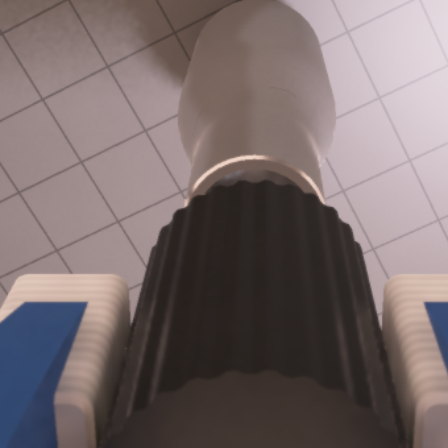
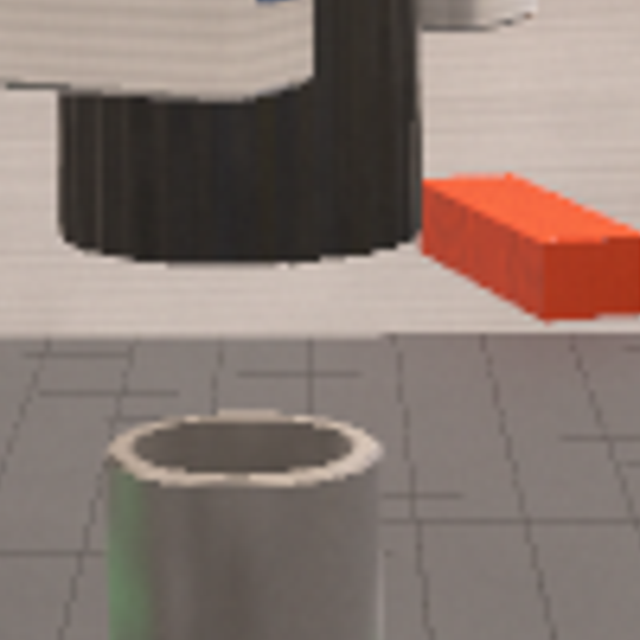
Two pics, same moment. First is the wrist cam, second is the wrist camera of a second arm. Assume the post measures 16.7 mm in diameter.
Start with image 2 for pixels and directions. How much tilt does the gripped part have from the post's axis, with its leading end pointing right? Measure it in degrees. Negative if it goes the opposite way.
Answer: 0
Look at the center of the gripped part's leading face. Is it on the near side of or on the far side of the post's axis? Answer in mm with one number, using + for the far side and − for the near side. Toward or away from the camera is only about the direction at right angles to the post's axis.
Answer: 0
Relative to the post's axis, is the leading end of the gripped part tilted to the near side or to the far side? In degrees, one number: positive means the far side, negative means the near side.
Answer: 0
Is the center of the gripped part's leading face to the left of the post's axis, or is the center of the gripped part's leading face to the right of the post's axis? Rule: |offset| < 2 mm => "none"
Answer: none
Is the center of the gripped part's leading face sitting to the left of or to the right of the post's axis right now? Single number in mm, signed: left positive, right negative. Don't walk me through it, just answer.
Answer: 0
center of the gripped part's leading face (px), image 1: (256, 280)
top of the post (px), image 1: (255, 224)
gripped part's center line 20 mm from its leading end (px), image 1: (255, 407)
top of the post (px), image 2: (242, 445)
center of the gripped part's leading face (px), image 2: (240, 230)
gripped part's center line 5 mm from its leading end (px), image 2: (239, 148)
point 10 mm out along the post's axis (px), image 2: (239, 281)
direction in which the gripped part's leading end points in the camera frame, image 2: [0.02, 1.00, 0.06]
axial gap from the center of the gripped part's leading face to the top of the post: 13 mm
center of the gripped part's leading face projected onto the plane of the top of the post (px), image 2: (244, 444)
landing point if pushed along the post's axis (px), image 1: (257, 224)
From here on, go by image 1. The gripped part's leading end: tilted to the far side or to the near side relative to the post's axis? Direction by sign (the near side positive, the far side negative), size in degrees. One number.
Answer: 0
